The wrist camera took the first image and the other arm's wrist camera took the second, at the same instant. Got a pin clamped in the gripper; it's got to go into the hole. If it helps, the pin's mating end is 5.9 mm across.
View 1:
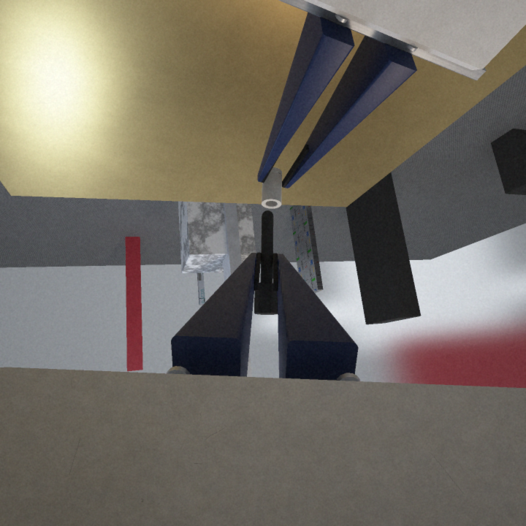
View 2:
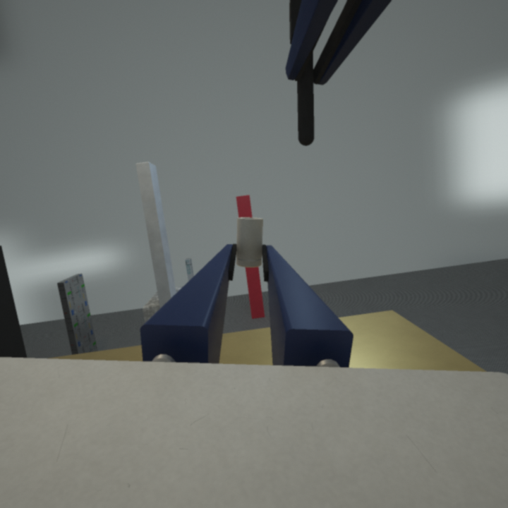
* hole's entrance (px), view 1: (271, 204)
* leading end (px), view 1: (267, 210)
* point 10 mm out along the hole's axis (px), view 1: (271, 217)
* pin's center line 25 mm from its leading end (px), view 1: (266, 259)
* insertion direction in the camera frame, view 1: [0.04, -0.95, 0.32]
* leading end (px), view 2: (306, 145)
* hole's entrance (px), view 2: (250, 218)
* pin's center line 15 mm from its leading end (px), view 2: (305, 103)
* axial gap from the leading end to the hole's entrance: 29.9 mm
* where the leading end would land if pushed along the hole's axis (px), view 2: (301, 227)
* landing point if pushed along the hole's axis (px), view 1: (269, 159)
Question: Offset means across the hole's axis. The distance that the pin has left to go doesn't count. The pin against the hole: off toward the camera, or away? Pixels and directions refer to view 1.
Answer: toward the camera
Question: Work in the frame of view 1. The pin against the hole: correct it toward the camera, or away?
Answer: away
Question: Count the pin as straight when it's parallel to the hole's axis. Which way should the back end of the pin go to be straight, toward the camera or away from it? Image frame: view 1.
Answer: Toward the camera, by 7°.
